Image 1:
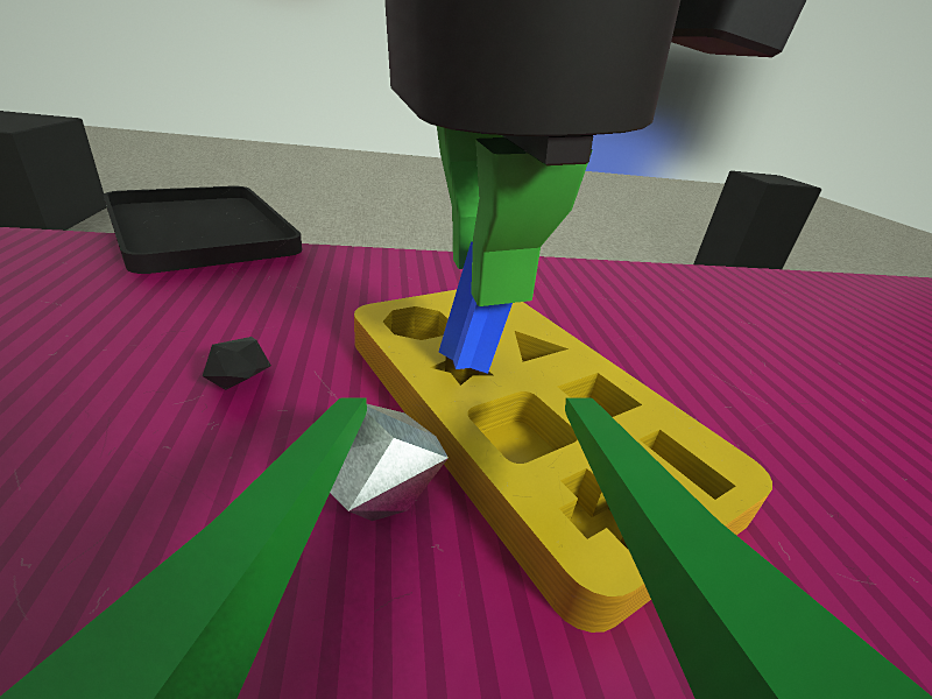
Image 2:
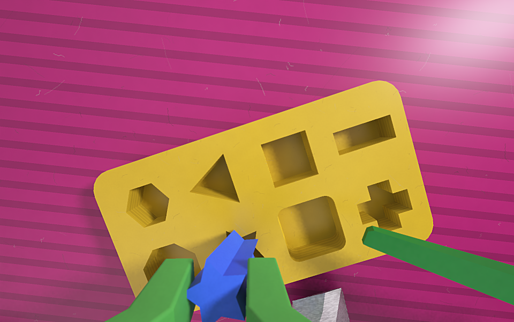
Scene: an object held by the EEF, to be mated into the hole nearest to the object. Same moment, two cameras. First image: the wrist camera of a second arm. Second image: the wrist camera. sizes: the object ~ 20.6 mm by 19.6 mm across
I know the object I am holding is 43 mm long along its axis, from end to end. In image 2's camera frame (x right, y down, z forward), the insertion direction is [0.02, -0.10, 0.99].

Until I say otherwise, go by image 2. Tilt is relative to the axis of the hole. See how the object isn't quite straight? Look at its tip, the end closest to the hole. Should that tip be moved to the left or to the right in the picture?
Left

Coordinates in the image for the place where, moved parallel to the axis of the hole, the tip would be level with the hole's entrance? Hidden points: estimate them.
(240, 249)

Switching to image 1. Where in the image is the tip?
(465, 359)

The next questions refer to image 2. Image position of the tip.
(240, 251)

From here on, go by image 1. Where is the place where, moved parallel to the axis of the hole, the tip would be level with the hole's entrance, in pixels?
(465, 365)

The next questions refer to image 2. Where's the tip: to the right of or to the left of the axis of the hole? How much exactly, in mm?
0 mm

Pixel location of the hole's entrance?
(241, 251)

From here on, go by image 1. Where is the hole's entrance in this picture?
(462, 365)

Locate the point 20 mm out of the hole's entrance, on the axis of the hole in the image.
(468, 319)

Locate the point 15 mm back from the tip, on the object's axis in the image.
(477, 324)

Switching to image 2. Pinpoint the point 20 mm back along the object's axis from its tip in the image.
(232, 266)

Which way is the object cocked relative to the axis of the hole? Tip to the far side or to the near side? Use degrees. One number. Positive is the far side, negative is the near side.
+11

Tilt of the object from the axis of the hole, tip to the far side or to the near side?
Far side

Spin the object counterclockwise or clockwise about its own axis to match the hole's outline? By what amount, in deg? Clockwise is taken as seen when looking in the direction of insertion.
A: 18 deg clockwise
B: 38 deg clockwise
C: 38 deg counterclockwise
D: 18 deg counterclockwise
D

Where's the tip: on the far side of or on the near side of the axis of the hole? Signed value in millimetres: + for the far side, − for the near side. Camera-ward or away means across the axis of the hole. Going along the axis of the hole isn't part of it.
-1

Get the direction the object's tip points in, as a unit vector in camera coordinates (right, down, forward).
[0.09, 0.10, 0.99]
